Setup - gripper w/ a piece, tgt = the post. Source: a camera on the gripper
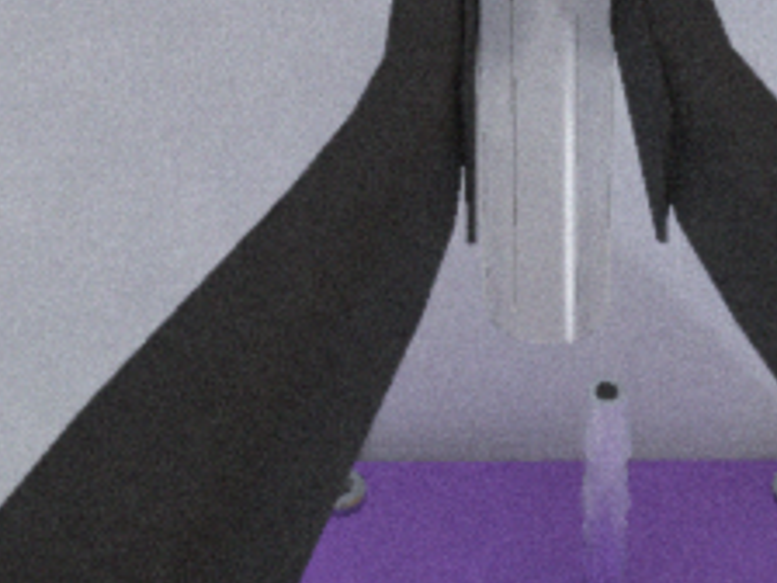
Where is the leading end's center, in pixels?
[546, 301]
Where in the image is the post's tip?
[607, 391]
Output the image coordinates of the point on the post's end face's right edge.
[627, 392]
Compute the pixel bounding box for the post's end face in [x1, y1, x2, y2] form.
[587, 376, 627, 406]
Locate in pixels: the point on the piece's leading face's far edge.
[548, 260]
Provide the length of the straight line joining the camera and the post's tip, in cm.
12.1 cm
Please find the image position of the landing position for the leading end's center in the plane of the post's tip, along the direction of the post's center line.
[546, 450]
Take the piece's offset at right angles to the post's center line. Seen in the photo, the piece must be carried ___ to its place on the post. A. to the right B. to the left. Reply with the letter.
A
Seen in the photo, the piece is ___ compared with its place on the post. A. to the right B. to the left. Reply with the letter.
B
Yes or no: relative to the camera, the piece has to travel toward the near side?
No
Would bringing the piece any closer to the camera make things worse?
Yes
